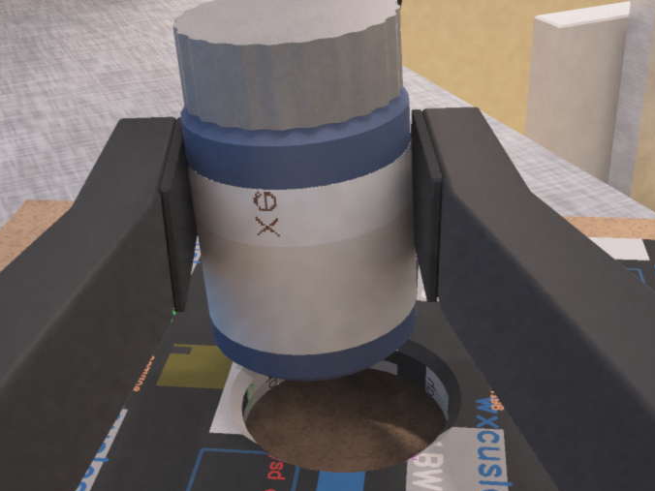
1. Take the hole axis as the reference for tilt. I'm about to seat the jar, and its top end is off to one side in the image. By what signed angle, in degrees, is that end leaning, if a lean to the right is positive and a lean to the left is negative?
-3°

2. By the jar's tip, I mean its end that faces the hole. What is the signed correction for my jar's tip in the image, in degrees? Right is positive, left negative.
-3°

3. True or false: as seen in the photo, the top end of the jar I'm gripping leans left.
True

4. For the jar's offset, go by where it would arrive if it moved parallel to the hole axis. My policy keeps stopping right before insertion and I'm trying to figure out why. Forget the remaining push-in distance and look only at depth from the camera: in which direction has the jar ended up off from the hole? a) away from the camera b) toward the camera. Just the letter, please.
a

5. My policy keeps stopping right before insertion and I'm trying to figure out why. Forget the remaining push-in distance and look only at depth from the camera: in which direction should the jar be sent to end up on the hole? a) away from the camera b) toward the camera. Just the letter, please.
b

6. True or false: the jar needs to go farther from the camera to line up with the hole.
False

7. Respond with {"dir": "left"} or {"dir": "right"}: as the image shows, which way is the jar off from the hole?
{"dir": "left"}

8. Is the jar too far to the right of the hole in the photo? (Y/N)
N

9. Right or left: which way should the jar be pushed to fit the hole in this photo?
It should be pushed to the right.
